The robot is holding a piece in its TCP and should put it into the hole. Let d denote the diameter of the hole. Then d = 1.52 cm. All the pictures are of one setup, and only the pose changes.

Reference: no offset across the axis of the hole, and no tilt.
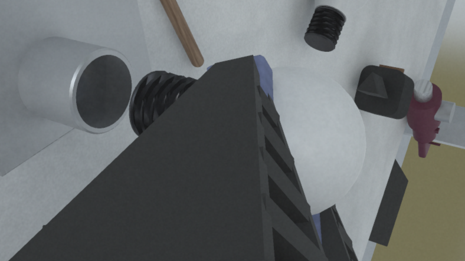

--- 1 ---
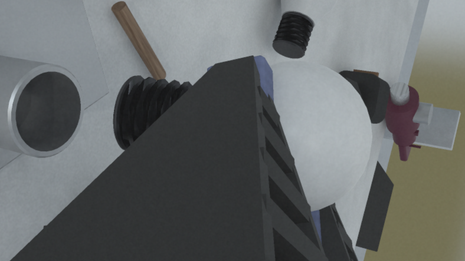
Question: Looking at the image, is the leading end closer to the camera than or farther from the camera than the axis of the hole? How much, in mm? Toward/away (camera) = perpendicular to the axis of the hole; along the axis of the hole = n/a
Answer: farther, 2.2 mm
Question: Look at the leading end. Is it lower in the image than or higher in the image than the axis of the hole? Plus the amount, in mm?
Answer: higher, 2.7 mm

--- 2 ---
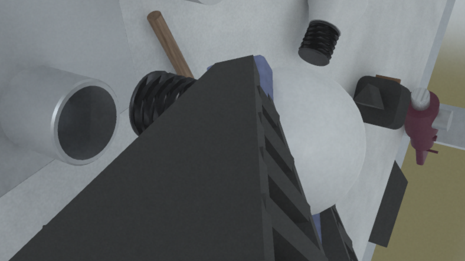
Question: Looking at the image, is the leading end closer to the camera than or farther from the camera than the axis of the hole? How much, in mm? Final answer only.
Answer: farther, 2.2 mm
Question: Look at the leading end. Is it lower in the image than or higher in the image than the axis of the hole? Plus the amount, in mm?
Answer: higher, 6.9 mm
